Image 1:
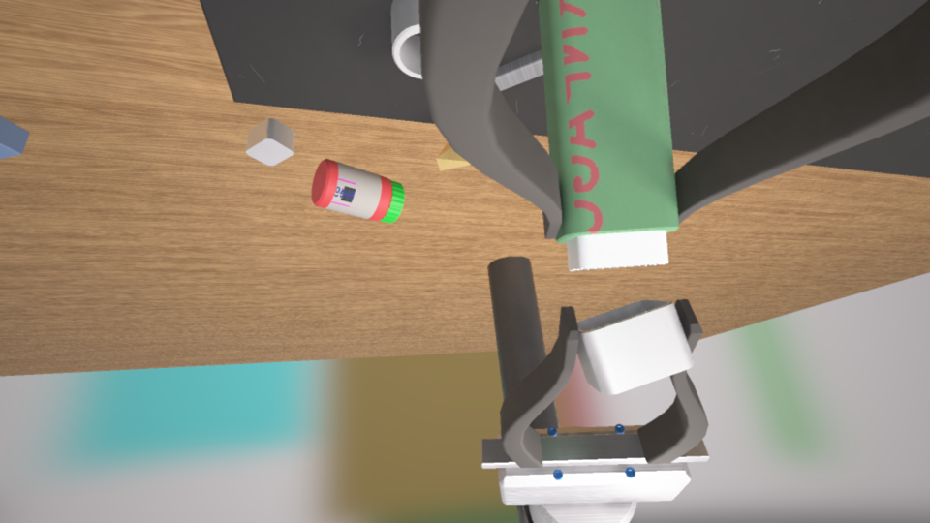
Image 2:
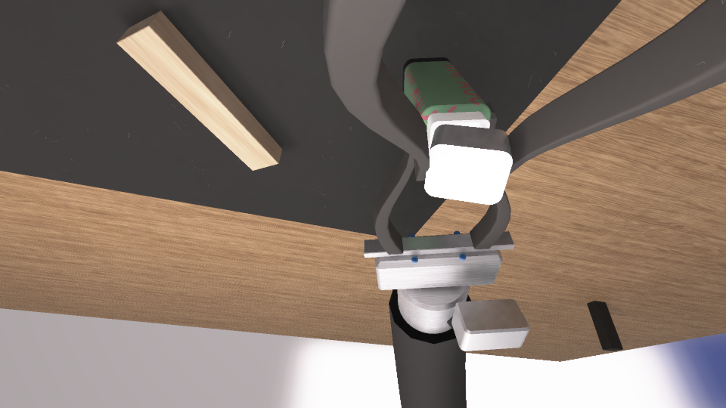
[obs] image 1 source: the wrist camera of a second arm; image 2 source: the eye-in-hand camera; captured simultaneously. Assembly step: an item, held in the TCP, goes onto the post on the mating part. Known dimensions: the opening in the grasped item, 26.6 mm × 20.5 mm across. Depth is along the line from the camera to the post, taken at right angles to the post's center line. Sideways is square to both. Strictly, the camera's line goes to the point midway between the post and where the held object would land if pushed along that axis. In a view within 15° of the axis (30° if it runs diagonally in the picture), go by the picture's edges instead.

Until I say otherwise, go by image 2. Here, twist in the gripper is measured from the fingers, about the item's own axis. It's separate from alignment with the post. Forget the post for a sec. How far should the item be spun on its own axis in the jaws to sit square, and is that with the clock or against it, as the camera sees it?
5 degrees against the clock
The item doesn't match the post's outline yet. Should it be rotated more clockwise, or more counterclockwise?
It should be rotated more counterclockwise.
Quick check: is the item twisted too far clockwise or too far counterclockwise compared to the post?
clockwise
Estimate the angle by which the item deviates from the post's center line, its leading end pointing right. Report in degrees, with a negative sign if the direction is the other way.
13
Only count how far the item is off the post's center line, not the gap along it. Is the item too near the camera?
Yes
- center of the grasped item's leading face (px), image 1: [616, 314]
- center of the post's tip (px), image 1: [615, 267]
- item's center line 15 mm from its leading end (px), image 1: [633, 360]
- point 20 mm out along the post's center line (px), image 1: [620, 331]
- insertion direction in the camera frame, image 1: [-0.06, -1.00, 0.04]
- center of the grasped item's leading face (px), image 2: [467, 152]
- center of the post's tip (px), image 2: [458, 141]
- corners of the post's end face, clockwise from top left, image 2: [431, 121], [491, 119], [483, 159], [428, 161]
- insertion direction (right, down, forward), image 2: [0.00, -0.61, 0.79]
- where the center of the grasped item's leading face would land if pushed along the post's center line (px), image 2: [458, 137]
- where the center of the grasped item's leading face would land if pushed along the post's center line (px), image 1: [613, 267]
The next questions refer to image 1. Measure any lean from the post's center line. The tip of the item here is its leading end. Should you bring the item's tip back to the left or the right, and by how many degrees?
The right, 14°
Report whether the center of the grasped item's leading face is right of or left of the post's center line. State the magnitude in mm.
left, 0.6 mm
